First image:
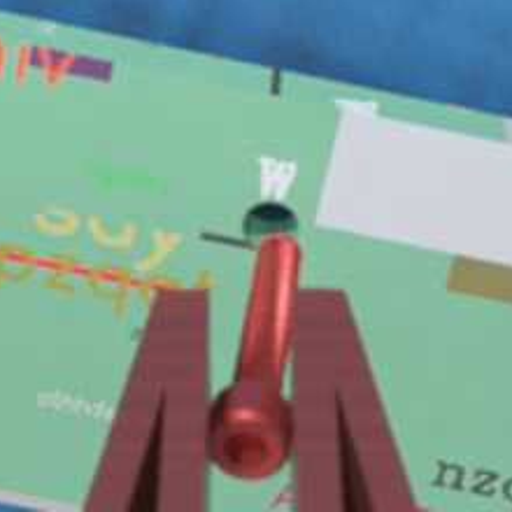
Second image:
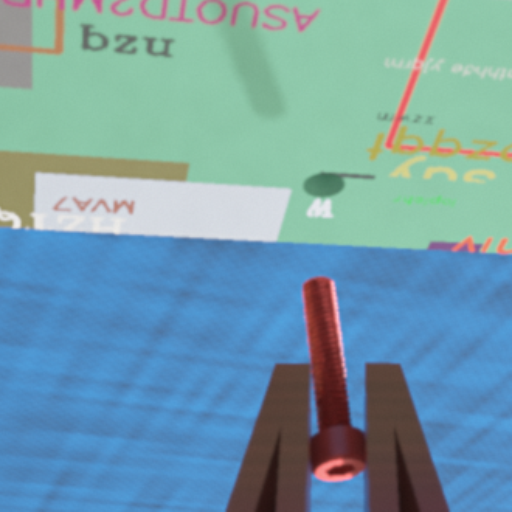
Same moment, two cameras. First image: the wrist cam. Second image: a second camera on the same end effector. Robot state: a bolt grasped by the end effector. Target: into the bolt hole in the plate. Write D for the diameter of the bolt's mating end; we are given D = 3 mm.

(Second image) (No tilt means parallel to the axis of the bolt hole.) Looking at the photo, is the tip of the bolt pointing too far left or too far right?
It's pointing too far left.
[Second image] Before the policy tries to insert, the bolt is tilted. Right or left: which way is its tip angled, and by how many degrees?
Left, 4 degrees
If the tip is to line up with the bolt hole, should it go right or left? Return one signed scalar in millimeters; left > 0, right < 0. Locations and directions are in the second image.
-1
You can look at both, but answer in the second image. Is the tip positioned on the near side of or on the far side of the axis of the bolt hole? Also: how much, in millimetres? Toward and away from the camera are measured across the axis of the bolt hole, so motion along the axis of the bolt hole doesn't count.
4 mm to the far side
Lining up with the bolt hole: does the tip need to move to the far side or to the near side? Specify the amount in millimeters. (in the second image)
4 mm to the near side
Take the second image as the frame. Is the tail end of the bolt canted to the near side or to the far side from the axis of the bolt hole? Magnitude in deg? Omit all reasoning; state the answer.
1° to the near side
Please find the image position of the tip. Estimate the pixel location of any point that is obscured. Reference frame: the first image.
[280, 252]
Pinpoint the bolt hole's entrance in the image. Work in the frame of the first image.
[270, 226]
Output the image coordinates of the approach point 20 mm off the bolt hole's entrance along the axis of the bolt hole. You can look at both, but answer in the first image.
[253, 443]
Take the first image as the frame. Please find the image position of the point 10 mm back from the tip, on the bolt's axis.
[261, 363]
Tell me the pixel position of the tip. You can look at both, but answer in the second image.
[317, 284]
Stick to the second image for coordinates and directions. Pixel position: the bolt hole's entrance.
[323, 185]
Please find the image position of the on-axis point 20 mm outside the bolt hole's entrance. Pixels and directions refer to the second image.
[335, 393]
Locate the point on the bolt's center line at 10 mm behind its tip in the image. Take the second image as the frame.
[330, 390]
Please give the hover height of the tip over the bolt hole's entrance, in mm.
8
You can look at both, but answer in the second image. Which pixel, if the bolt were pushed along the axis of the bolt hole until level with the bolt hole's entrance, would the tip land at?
[313, 209]
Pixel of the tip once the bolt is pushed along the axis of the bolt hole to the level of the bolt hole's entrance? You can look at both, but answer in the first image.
[285, 178]
